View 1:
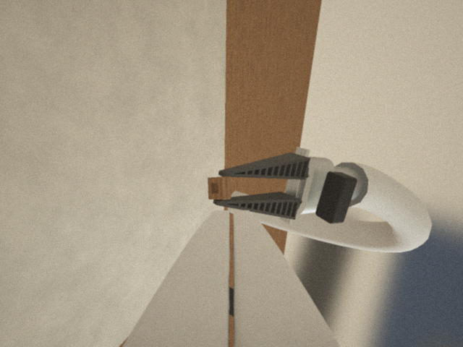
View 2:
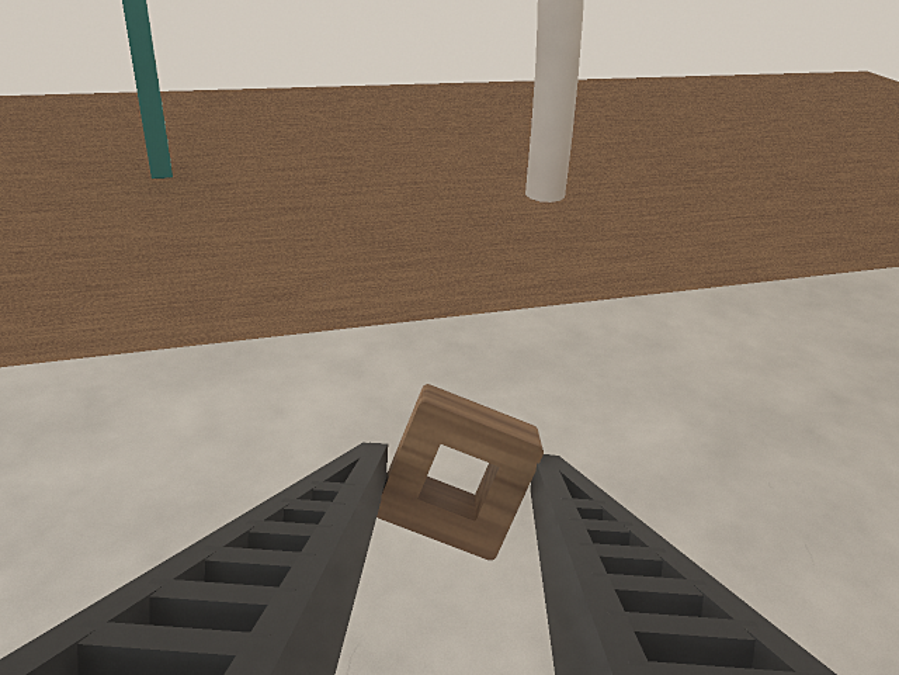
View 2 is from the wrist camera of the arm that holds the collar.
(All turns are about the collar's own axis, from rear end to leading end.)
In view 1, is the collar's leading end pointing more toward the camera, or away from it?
Toward
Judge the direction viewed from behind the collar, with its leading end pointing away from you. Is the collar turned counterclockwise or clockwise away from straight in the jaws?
Clockwise
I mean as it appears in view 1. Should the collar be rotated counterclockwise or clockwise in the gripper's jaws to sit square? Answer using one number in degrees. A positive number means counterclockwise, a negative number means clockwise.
-19
